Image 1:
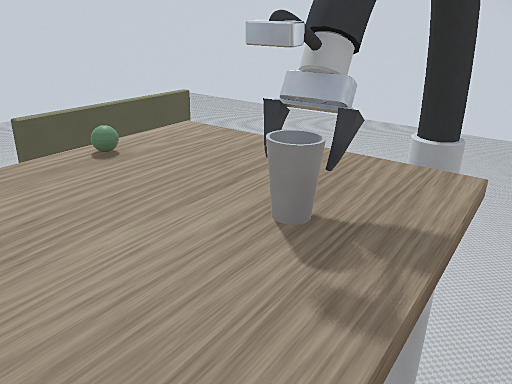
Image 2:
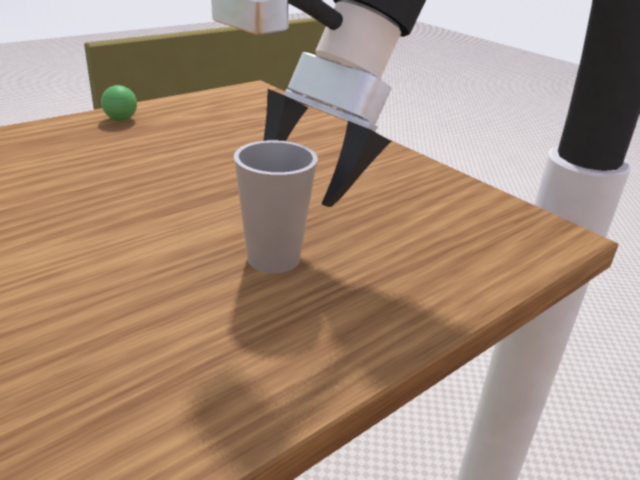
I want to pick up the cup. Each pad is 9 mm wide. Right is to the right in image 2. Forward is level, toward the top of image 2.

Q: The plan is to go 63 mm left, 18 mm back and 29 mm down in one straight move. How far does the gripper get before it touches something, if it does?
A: About 12 mm
